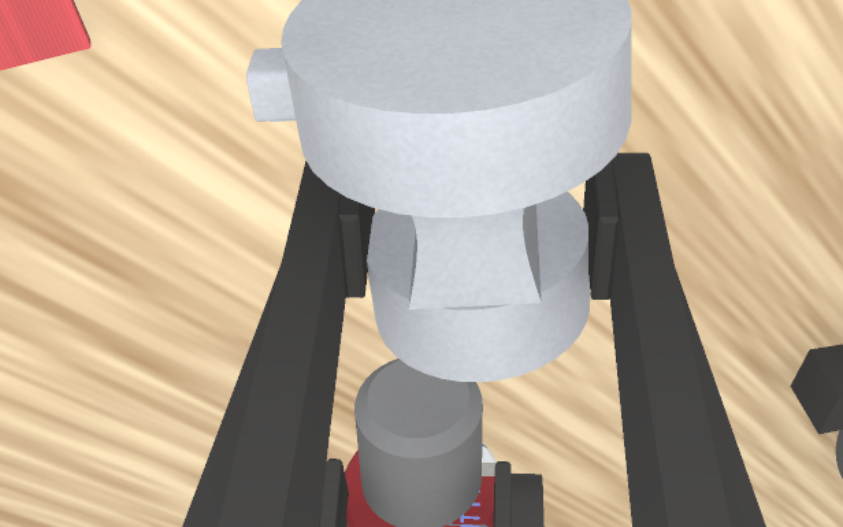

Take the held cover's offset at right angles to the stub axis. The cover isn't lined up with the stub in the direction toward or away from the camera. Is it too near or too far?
Too near
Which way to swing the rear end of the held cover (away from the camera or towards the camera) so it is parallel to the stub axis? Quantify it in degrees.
towards, 5°
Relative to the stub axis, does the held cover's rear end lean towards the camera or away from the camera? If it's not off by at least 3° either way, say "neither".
away
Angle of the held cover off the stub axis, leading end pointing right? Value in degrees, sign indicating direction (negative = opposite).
4
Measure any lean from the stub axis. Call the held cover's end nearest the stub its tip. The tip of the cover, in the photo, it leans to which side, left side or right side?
right
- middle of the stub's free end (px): (418, 396)
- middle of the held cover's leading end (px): (482, 304)
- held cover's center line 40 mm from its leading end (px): (458, 39)
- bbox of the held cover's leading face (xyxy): [375, 236, 590, 383]
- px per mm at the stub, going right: 6.7
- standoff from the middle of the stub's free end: 25.4 mm
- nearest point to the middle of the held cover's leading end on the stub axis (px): (413, 275)
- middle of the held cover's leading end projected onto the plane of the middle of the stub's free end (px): (481, 425)
